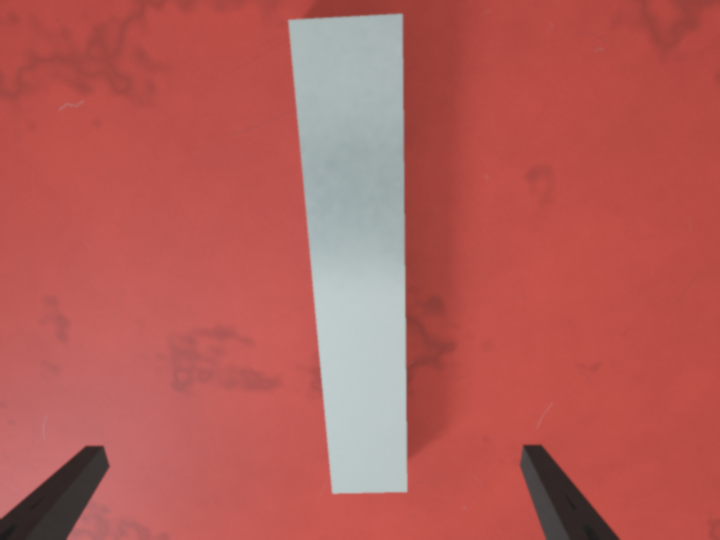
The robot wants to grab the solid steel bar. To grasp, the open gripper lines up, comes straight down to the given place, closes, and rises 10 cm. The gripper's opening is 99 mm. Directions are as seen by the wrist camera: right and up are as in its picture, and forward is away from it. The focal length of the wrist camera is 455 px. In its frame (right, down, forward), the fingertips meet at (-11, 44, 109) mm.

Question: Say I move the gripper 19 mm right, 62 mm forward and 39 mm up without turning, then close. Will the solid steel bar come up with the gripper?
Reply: Yes.

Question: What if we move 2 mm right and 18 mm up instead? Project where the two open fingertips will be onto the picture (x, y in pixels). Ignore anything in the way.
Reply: (115, 381) and (529, 379)

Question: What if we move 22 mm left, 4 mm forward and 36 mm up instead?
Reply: (27, 303) and (426, 300)

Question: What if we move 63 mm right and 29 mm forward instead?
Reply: (367, 417) and (697, 415)
